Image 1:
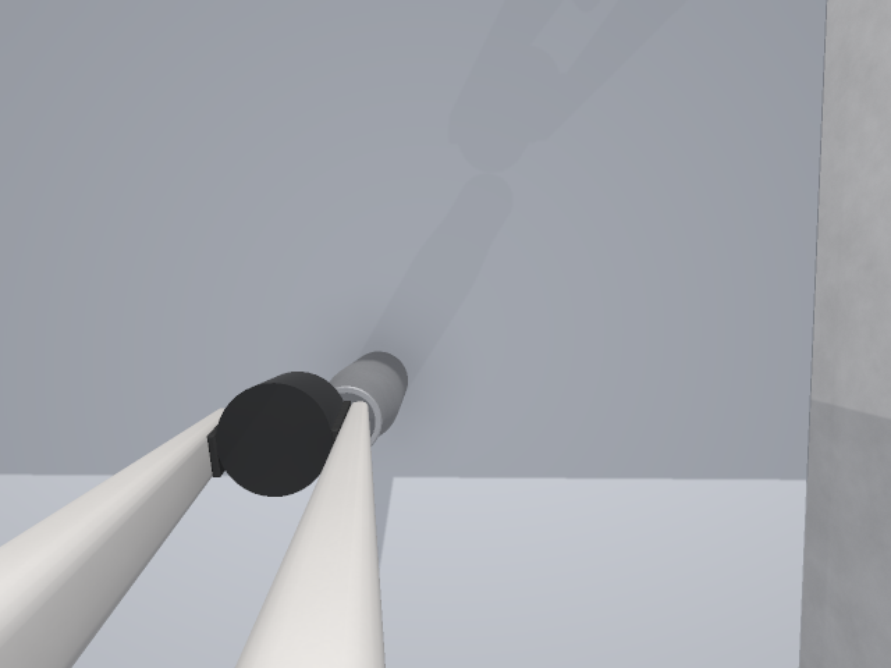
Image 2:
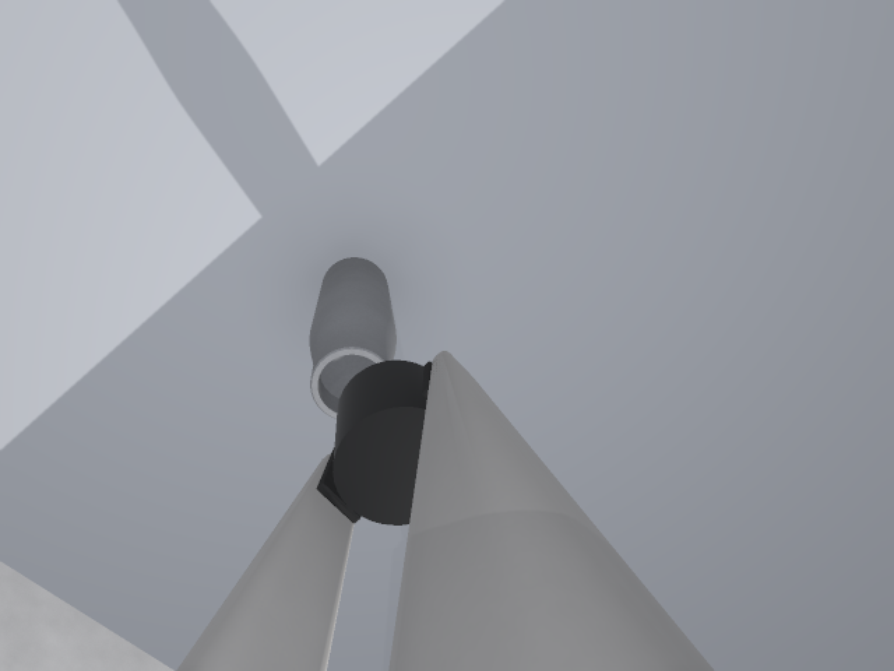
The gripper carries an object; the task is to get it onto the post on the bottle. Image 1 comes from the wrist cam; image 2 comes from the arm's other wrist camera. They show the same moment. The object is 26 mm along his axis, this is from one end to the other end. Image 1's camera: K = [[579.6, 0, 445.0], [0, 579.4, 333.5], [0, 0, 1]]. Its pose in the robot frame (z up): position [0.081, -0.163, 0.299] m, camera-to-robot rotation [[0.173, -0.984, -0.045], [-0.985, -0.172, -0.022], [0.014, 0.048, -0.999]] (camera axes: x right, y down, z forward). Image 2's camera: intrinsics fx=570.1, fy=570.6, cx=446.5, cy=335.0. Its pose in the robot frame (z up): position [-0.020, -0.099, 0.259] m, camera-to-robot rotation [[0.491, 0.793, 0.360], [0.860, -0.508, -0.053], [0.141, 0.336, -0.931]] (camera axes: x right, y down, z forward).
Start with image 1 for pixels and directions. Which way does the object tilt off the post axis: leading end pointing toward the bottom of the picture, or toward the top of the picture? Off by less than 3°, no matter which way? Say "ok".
ok
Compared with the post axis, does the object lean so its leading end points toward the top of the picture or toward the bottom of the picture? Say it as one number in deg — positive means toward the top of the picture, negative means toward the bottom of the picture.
0
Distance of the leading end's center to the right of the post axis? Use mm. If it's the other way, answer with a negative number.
-10.2
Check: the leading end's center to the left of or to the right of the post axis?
Left
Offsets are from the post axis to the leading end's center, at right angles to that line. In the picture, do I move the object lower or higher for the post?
Move it lower in the picture.
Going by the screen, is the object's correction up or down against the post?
The correction is down on the screen.
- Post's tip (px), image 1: (346, 421)
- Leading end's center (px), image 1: (298, 420)
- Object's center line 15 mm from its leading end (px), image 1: (285, 431)
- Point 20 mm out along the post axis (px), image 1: (335, 434)
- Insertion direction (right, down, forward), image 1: [-0.01, -0.05, 1.00]
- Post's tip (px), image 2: (352, 385)
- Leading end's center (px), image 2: (395, 412)
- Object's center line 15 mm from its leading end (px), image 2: (398, 442)
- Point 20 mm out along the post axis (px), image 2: (351, 418)
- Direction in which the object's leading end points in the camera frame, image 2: [-0.14, -0.33, 0.93]
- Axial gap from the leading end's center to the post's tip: 23.2 mm
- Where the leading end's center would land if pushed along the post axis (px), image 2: (390, 375)
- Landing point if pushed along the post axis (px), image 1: (315, 406)
